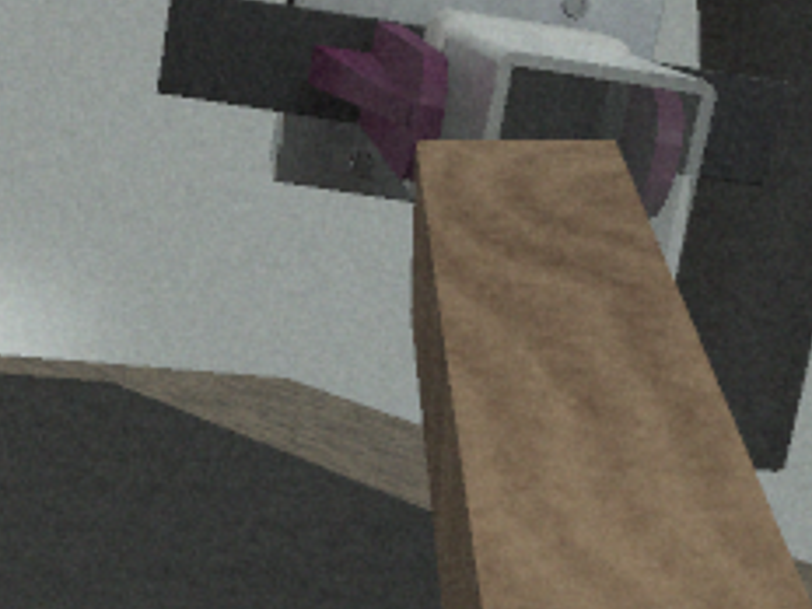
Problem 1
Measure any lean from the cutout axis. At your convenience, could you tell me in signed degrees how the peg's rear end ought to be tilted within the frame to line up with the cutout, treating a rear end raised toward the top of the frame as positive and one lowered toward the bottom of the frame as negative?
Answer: +15°
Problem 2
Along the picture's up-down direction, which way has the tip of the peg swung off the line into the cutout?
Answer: Upward
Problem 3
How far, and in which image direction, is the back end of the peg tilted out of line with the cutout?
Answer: 2° to the left
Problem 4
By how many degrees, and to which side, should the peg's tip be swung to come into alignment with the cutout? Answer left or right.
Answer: 2 degrees, left
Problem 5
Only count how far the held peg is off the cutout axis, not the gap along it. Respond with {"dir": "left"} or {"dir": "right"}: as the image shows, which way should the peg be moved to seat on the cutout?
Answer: {"dir": "right"}
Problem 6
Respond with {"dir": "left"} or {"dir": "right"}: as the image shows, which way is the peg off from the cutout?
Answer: {"dir": "left"}
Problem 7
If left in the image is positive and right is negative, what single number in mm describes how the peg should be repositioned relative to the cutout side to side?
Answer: -14.1 mm
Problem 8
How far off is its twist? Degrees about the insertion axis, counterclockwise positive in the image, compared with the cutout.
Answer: +10
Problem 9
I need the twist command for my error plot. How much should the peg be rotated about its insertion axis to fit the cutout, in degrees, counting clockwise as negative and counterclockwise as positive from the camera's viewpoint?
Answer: -10°
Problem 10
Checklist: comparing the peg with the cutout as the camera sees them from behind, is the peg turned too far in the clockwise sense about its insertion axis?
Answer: No
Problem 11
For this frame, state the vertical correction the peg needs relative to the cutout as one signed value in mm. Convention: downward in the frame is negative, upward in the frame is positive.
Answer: +1.4 mm
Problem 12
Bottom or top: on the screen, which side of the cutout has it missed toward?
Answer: bottom
